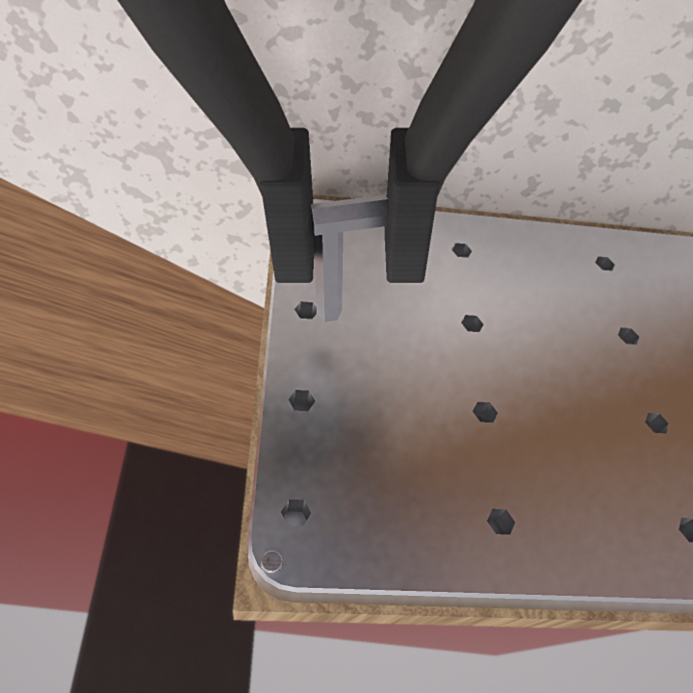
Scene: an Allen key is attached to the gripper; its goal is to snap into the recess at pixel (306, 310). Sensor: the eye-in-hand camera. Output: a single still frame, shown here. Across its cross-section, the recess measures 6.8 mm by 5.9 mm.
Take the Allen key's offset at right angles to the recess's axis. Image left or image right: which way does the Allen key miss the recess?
Image right

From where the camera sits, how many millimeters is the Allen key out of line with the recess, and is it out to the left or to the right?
6.1 mm, to the right

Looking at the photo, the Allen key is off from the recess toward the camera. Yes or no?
Yes

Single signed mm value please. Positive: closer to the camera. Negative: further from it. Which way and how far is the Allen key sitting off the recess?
8.2

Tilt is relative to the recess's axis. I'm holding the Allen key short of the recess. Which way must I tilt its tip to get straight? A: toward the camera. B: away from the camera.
A

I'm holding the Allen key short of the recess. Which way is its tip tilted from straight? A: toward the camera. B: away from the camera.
B

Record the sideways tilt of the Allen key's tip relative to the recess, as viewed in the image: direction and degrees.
Right, 6°

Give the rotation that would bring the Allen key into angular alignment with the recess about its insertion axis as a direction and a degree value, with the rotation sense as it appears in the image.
clockwise 11 deg

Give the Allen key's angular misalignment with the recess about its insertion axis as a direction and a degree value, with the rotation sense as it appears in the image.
anticlockwise 11 deg
